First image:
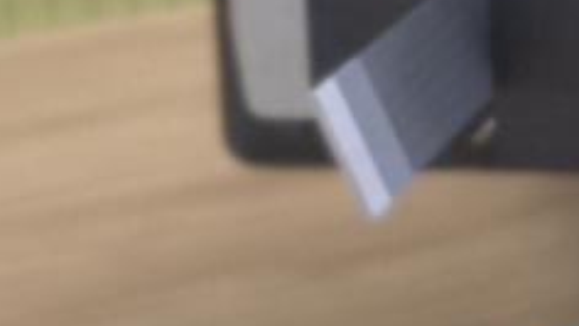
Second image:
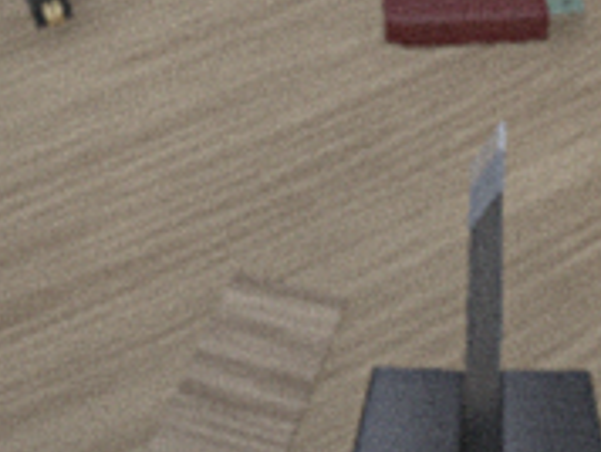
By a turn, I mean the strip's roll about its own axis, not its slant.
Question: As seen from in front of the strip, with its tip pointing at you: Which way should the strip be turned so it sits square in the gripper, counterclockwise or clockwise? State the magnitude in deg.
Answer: Clockwise, 22.6°
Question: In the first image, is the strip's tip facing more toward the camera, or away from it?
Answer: Toward
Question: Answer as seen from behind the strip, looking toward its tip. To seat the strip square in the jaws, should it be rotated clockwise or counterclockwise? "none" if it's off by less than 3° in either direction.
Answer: Counterclockwise
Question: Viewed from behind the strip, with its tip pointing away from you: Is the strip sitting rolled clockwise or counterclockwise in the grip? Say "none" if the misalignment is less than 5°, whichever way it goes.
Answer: Clockwise
